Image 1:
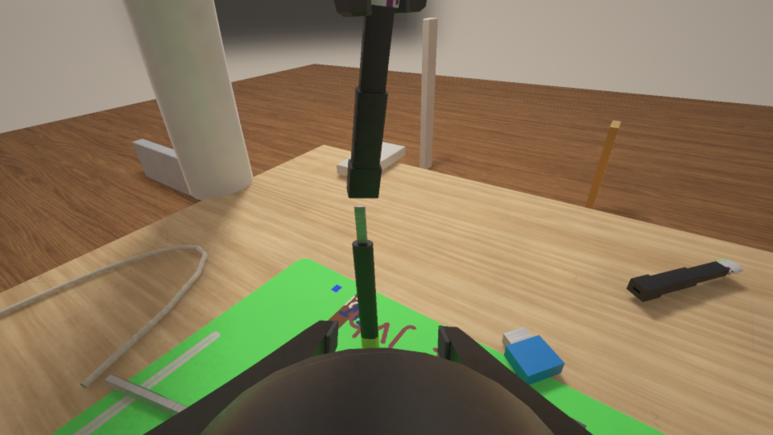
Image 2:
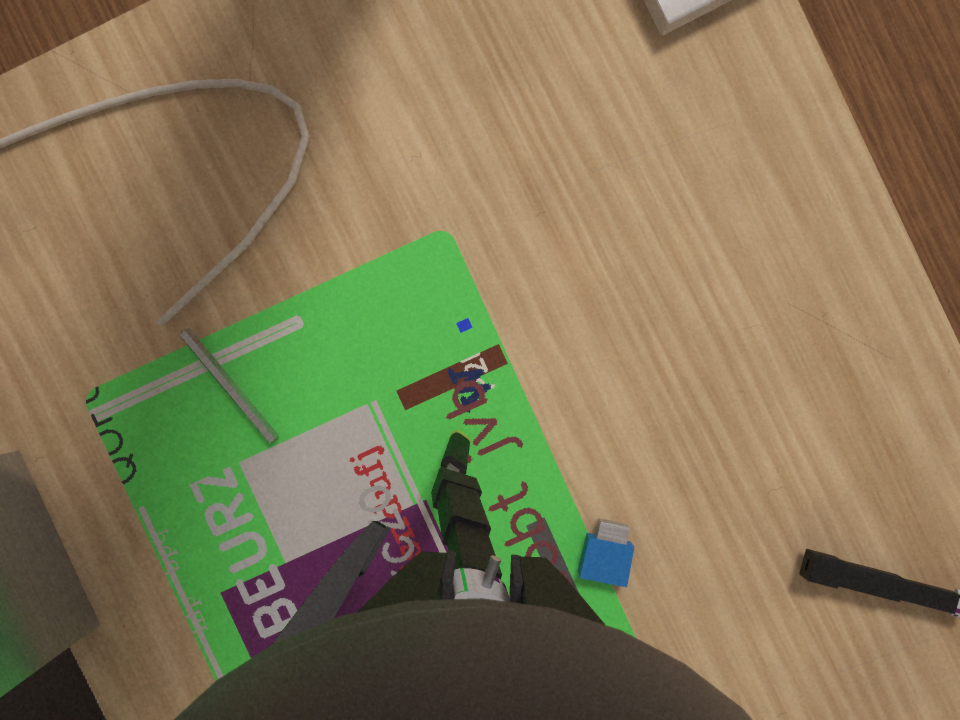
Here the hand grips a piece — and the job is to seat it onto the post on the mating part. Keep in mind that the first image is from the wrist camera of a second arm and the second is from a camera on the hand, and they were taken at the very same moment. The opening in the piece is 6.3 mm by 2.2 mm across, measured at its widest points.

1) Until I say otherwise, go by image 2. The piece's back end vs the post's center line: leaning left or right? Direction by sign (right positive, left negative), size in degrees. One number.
6.9

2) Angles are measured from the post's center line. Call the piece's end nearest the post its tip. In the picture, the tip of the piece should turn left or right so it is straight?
right

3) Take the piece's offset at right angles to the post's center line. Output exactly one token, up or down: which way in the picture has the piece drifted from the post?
down

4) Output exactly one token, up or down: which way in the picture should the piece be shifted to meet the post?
up

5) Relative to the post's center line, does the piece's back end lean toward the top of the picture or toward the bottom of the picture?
Down

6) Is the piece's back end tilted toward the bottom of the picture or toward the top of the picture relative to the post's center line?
Down

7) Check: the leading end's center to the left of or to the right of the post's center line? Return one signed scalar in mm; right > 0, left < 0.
1.6

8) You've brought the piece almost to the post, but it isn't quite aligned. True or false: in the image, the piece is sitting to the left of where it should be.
False

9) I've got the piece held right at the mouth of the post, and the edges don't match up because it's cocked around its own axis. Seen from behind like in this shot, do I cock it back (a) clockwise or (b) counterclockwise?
a

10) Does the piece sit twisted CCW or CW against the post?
It sits twisted 16.3° CCW.

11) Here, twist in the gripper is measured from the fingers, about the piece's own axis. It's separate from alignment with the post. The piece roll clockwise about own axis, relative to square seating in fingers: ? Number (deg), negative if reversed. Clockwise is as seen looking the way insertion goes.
16.9
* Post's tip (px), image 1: (359, 206)
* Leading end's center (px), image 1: (362, 193)
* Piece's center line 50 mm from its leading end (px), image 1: (371, 91)
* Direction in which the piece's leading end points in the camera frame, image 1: [-0.12, 0.84, 0.54]
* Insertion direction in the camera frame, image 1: [0.03, 0.85, 0.53]
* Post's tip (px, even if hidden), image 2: (450, 479)
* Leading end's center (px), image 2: (454, 485)
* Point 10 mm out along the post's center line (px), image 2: (449, 484)
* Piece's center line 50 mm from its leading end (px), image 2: (466, 534)
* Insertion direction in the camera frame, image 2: [0.00, -0.02, 1.00]
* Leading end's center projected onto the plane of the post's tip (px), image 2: (454, 481)
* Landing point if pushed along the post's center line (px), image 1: (363, 206)
